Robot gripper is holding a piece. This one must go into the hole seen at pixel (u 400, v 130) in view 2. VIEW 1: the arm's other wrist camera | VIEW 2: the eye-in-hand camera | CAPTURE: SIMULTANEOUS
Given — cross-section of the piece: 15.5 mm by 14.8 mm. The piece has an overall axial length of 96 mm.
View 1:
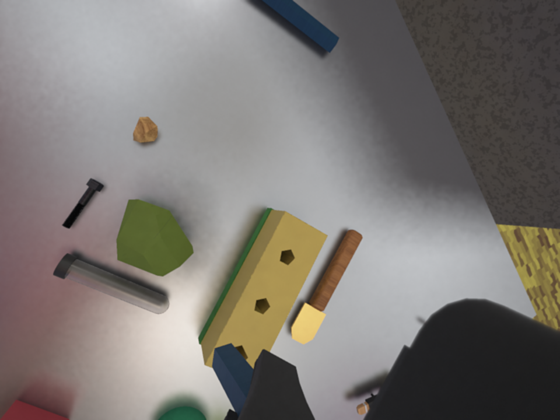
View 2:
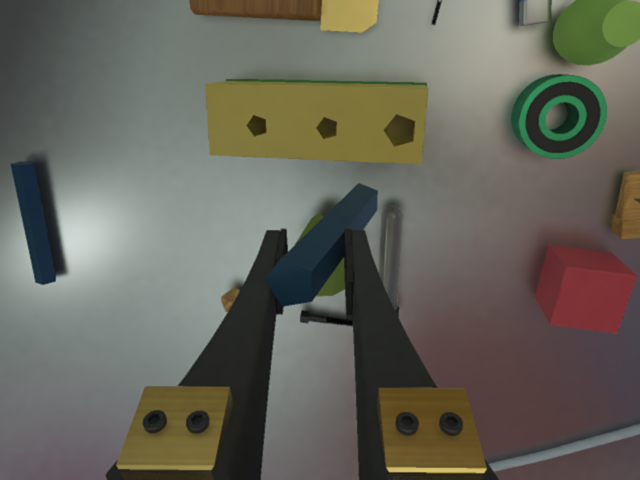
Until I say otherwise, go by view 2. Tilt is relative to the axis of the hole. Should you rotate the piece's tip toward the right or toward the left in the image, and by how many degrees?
Toward the left, 8.6°
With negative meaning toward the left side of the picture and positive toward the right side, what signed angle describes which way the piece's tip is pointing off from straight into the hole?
+8.6°
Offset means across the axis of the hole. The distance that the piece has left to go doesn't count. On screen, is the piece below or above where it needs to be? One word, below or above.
below
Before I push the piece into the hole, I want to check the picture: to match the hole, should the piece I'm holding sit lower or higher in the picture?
higher
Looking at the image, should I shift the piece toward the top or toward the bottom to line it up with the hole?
Shift it toward the top of the image.
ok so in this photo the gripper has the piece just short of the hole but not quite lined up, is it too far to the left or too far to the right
too far to the left
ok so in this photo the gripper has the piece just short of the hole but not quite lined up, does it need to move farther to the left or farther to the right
farther to the right
